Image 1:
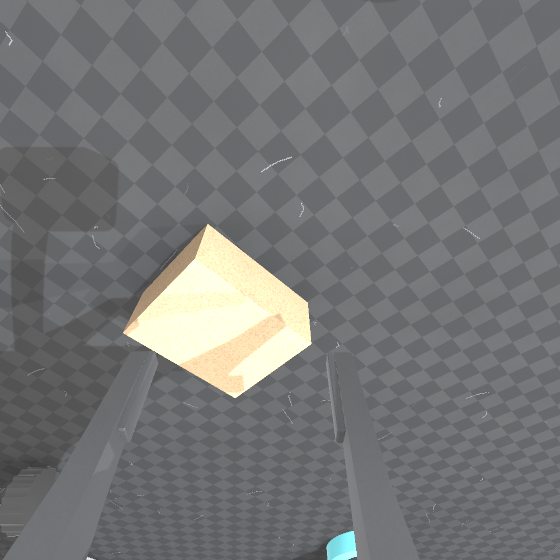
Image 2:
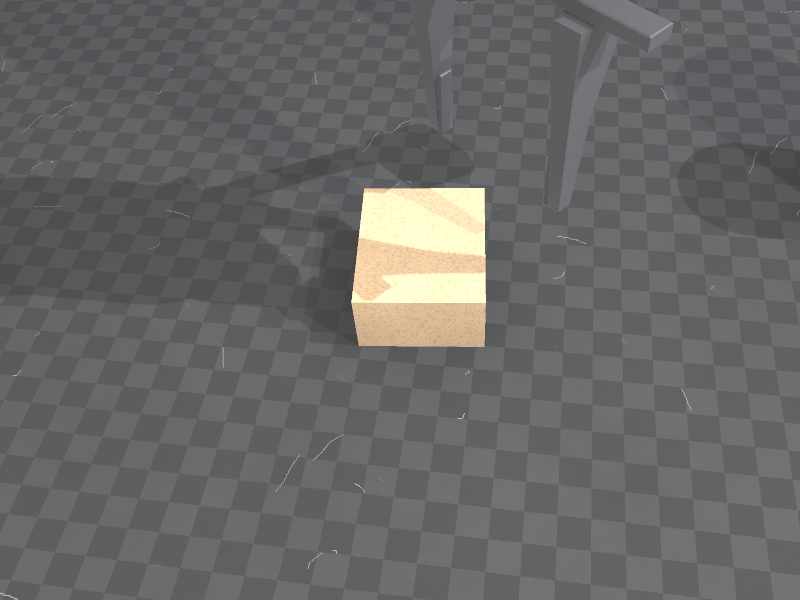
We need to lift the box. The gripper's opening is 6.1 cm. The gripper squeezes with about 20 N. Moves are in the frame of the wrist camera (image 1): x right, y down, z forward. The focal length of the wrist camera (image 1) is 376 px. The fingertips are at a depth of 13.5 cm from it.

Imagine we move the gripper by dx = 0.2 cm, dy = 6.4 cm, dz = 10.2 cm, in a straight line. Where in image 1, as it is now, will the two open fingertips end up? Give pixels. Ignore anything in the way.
(213, 425) and (309, 425)

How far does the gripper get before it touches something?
All the way
